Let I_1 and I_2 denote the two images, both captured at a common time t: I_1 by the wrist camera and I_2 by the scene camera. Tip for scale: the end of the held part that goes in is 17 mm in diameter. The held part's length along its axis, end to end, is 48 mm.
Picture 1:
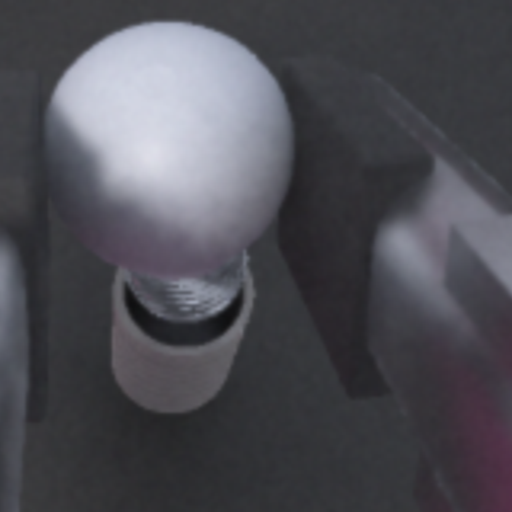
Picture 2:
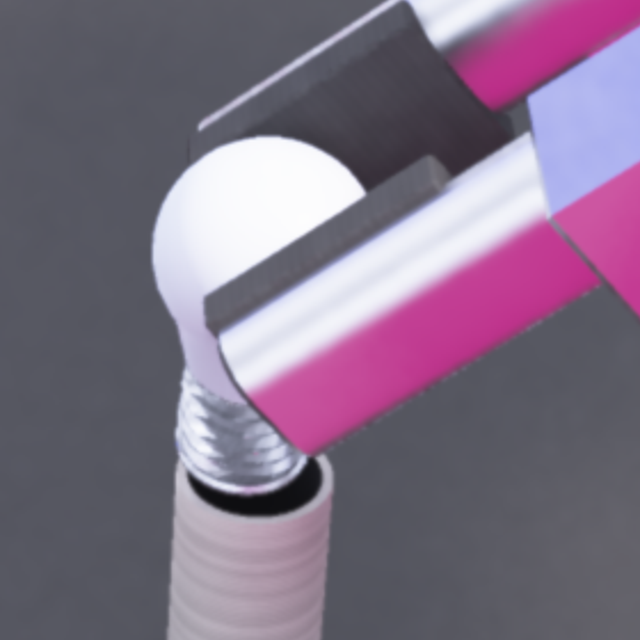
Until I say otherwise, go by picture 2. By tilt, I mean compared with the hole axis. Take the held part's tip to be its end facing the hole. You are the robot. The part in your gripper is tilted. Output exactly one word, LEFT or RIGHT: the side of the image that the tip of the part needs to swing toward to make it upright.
RIGHT
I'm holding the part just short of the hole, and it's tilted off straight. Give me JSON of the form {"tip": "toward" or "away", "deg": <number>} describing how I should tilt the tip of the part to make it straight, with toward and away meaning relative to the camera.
{"tip": "toward", "deg": 8}
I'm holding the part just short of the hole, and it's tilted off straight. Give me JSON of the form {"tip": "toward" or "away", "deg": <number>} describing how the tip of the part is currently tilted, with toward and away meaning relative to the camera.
{"tip": "away", "deg": 8}
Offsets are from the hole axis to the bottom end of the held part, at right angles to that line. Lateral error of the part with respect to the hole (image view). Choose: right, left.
Left
